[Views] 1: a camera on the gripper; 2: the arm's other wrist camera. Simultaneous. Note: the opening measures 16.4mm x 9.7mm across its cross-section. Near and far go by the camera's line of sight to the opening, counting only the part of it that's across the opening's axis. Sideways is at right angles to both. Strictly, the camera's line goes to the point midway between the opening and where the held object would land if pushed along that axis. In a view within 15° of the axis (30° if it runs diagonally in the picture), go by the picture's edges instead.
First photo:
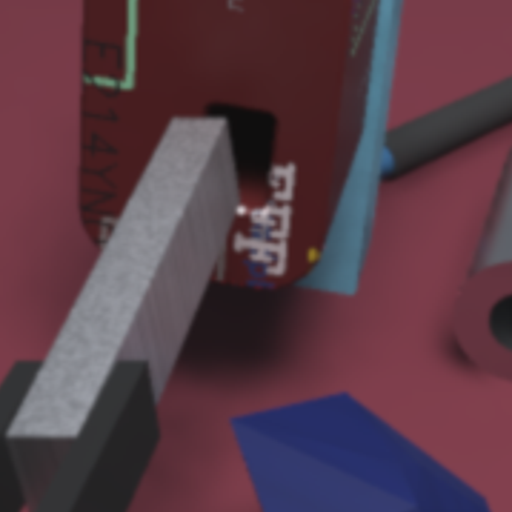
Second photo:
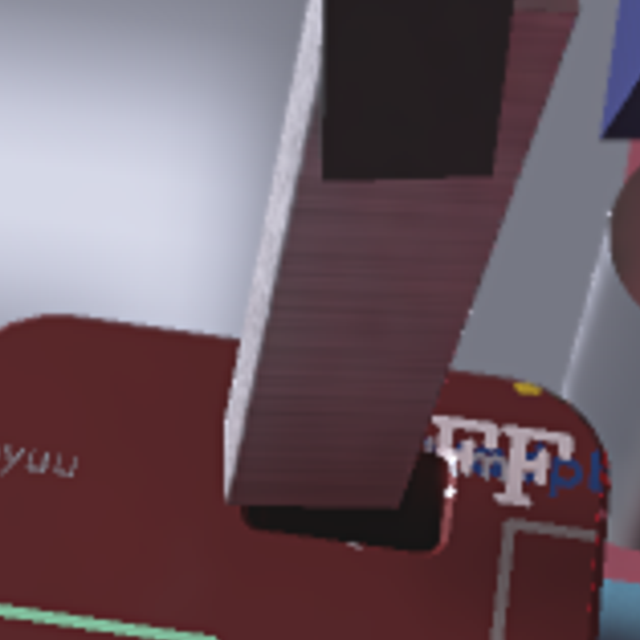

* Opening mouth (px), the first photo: [237, 160]
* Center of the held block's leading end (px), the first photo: [207, 161]
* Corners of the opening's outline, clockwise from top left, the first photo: [207, 103], [275, 115], [266, 214], [200, 203]
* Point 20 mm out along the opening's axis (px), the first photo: [203, 227]
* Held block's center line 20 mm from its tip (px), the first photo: [167, 245]
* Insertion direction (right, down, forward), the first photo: [0.00, -0.48, 0.88]
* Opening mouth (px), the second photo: [350, 487]
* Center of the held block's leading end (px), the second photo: [311, 465]
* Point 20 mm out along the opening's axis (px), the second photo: [361, 364]
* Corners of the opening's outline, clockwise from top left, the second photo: [264, 424], [452, 451], [439, 552], [245, 523]
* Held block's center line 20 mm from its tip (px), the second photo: [346, 338]
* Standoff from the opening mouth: 7.7 mm
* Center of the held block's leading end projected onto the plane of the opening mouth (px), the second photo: [308, 509]
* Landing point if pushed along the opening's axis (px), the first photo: [220, 137]
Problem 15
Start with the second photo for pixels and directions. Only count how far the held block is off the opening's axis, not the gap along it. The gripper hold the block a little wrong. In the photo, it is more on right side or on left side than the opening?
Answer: Left side
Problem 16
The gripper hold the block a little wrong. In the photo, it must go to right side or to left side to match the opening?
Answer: Right side
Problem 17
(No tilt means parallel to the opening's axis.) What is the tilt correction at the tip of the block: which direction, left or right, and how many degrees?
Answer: Right, 6°
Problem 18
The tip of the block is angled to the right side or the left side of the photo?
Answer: It is angled to the left side.
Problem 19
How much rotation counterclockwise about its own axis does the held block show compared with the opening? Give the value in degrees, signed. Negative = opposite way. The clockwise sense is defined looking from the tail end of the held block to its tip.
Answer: +11
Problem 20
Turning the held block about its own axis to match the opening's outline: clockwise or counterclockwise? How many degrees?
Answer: 11° clockwise
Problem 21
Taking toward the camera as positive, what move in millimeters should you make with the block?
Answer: -2.4 mm
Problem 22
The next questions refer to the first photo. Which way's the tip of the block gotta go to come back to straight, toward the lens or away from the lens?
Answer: Away
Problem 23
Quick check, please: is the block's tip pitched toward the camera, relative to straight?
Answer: Yes
